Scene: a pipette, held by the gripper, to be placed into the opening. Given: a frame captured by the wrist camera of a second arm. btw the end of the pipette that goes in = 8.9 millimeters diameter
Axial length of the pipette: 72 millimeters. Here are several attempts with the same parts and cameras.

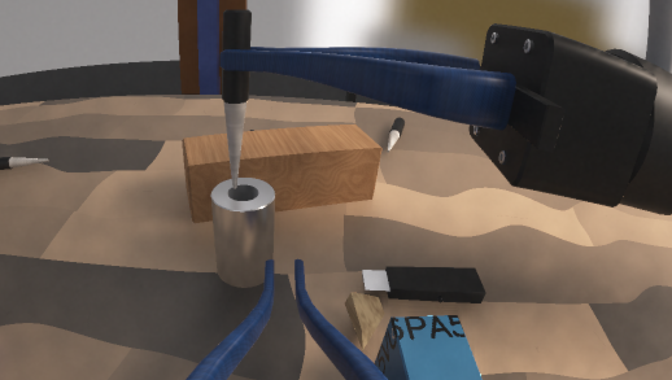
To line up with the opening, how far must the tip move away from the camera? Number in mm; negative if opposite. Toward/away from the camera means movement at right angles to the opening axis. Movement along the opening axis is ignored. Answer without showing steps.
-0.7

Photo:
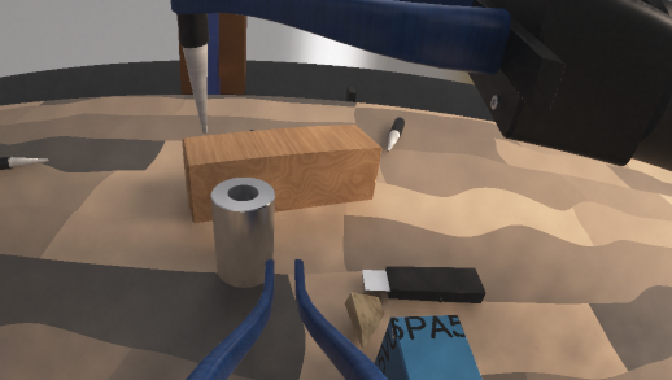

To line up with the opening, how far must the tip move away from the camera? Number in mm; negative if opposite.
-4.0

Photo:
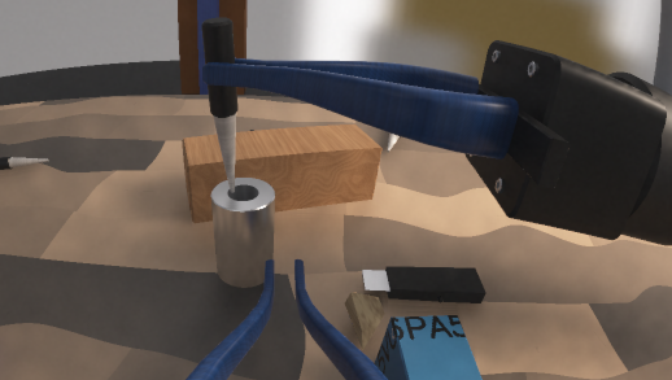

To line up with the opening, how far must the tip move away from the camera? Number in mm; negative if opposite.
-1.0

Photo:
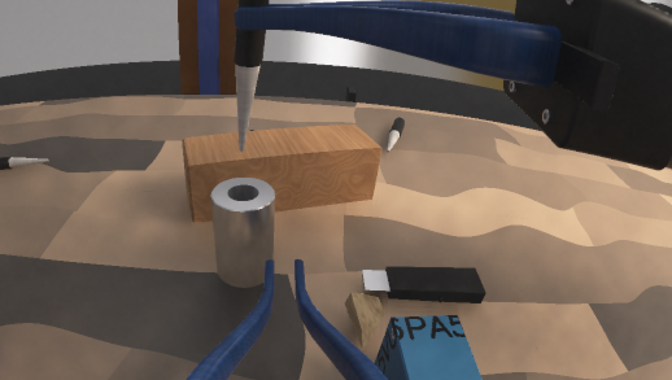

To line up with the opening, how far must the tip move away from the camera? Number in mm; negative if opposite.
-2.1
